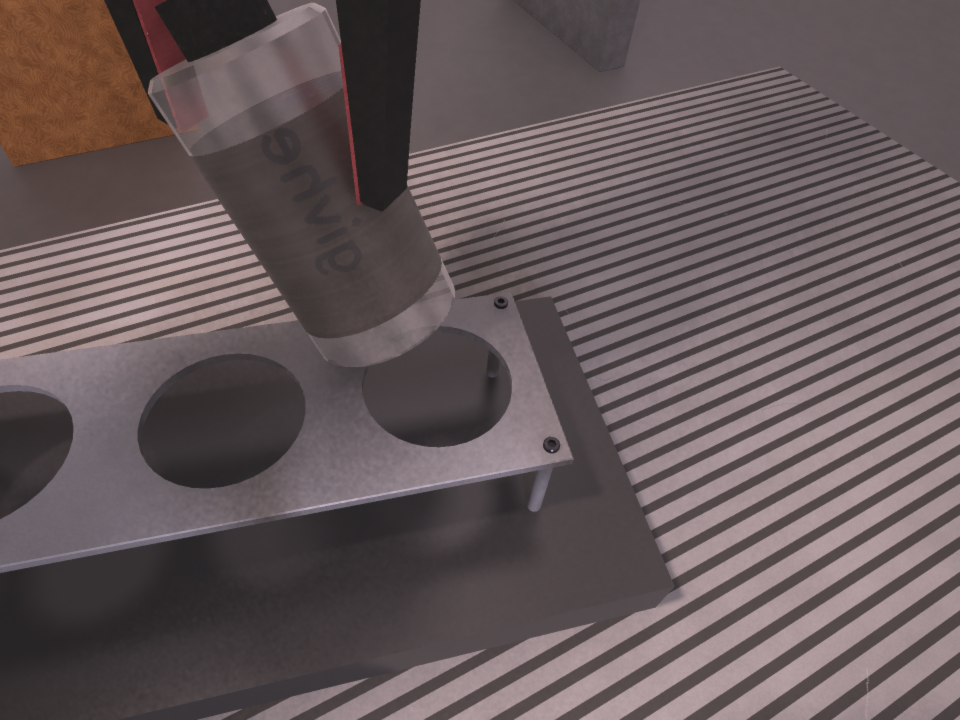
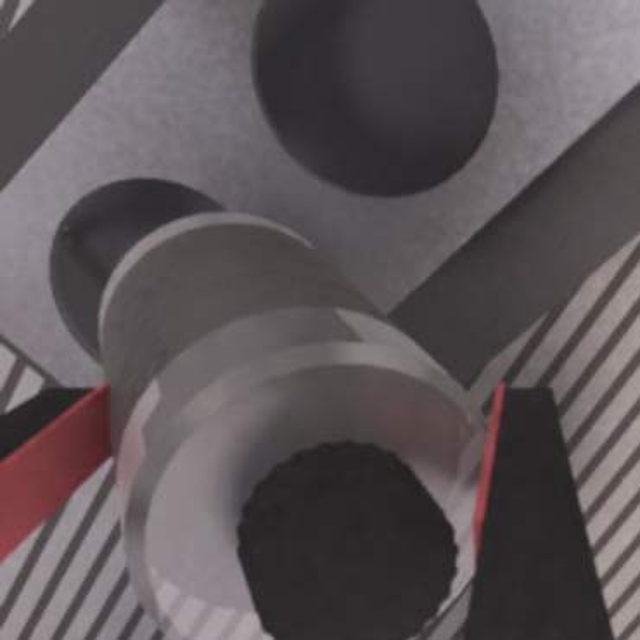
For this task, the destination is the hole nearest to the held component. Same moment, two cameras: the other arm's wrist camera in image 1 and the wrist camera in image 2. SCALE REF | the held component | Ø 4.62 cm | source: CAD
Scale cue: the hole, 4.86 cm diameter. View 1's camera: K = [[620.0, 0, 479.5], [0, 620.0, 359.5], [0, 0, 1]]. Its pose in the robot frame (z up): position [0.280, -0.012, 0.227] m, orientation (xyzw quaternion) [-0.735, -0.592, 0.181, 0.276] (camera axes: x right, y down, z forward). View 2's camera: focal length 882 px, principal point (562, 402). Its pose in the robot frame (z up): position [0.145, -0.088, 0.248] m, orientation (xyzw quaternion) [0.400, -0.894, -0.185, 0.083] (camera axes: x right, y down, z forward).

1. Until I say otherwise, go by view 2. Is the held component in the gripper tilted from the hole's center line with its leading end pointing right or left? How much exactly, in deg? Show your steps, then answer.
Leading end at (228, 326)
50 mm back along its center line: (277, 419)
If it were straight, that would be at (111, 432)
The difference has a component of 151.9 px right
At about 6.6 px/mm, that's 151.9 / 6.6 = 23.0 mm
Its tail end leans asin(23.0 / 50) = 27° that way, so its leading end points left
Answer: Left, 27 deg
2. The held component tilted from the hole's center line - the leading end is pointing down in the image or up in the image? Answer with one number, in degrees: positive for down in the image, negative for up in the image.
0
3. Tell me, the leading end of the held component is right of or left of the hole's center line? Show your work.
Leading end at (228, 326), hole at (163, 292)
Gap along the axis ≈ 16.0 mm
Pushed straight in, it lands at (254, 302)
Its miss has a component of 88.4 px right
Scale that way ≈ 4.61 px/mm
Offset = 88.4 / 4.61 = 19.2 mm
Answer: Right
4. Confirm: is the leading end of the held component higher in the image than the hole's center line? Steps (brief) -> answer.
Leading end at (228, 326), hole at (163, 292)
Gap along the axis ≈ 16.0 mm
Pushed straight in, it lands at (254, 302)
Its miss has a component of 10.6 px down in the image
Scale that way ≈ 4.51 px/mm
Offset = 10.6 / 4.51 = 2.4 mm
Answer: No
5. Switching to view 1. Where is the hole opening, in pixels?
(437, 382)
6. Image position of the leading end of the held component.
(389, 321)
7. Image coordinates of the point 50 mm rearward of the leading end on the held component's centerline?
(308, 176)
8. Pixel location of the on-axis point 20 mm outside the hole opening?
(438, 342)
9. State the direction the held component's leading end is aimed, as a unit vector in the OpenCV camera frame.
[0.35, 0.74, 0.57]
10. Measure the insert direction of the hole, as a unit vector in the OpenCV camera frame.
[-0.06, 0.62, 0.78]
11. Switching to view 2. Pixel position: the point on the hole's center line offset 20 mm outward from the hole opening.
(121, 321)
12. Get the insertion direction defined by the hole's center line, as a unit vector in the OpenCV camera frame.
[0.00, -0.40, 0.92]
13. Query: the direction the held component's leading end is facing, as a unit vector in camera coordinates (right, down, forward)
[-0.46, -0.36, 0.81]
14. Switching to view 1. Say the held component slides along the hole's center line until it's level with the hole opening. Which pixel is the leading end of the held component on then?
(391, 353)
